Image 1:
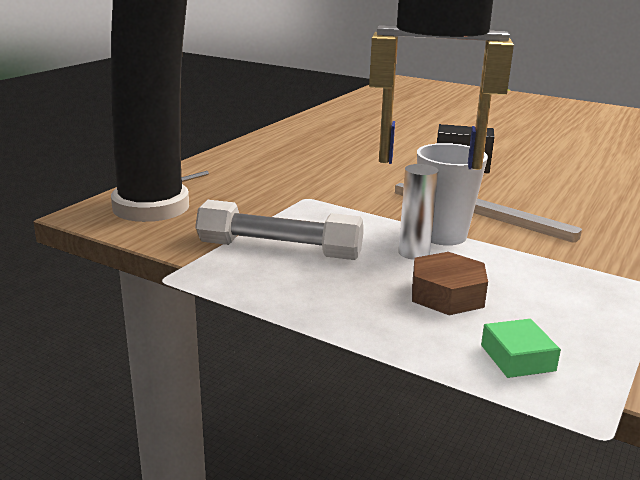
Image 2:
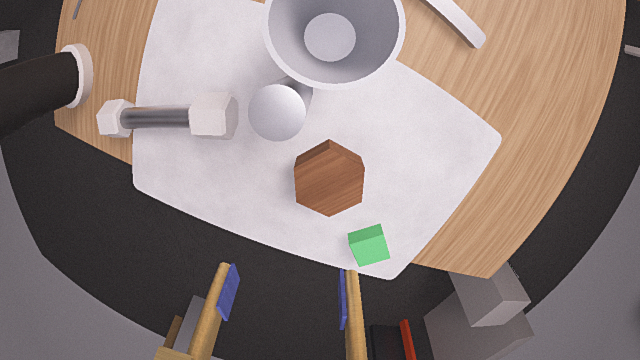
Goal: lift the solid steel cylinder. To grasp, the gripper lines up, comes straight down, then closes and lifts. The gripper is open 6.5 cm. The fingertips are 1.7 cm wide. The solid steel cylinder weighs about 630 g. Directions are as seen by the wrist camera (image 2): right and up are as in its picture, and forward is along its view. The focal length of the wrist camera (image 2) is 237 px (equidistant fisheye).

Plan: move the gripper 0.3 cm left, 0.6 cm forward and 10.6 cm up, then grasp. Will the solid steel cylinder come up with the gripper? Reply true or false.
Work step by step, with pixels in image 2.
Open fingertips: (234, 109) and (333, 108)
Their height above the table: 7.3 cm
Way in: clear.
The fingers overlap it by 2.0 cm from their tips.
Width at the pads: 3.3 cm
Once gripped, the pads press on it head-on.
Weight: about 630 g
Center of mass: (288, 99), 0.1 cm horizontally from the middle of where it's gripped
The pads can hold that.
Answer: true

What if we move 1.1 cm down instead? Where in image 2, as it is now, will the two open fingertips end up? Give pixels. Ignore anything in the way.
(239, 286) and (338, 292)

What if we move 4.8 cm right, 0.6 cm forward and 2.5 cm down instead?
(311, 303) and (404, 300)
